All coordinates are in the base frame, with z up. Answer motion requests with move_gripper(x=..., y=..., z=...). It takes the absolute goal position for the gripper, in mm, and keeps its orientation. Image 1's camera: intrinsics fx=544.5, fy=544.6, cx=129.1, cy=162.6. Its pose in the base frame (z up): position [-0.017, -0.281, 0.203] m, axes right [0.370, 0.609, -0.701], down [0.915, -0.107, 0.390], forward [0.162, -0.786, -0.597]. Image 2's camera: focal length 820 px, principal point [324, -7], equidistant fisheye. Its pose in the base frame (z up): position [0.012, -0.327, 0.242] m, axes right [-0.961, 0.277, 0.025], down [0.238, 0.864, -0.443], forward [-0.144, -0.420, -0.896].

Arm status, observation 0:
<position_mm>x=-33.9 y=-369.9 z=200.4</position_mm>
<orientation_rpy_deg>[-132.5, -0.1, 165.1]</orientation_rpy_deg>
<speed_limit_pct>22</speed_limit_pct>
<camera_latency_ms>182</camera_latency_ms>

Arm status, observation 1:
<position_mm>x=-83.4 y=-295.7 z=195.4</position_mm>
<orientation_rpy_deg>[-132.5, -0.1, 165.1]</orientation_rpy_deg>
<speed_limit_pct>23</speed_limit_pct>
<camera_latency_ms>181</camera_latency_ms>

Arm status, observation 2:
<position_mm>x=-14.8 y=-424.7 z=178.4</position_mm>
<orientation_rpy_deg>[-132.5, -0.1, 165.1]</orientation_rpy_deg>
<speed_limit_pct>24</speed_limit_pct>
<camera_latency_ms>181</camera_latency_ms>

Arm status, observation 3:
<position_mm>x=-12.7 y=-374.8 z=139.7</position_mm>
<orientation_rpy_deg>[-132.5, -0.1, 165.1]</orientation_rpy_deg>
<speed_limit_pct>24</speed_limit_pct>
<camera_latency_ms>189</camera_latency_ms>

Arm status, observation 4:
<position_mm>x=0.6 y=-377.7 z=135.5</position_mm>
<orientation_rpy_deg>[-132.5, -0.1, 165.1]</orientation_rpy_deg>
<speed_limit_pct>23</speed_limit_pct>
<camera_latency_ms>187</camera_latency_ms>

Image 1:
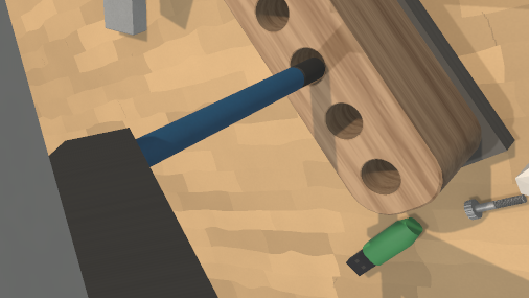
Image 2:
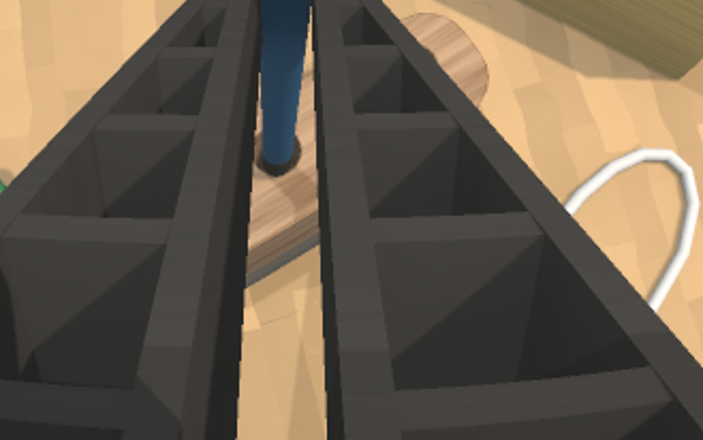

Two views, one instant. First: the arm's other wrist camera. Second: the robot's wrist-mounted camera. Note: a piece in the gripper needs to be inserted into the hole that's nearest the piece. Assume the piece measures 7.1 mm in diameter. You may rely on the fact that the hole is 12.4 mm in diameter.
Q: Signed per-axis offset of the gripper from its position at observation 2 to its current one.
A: x=15.4 y=47.0 z=-42.9

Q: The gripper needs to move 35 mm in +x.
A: move_gripper(x=35.6, y=-377.7, z=135.5)

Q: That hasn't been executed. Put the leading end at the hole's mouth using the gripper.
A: move_gripper(x=-0.2, y=-381.5, z=134.1)

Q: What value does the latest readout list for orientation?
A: [-132.5, -0.1, 165.1]
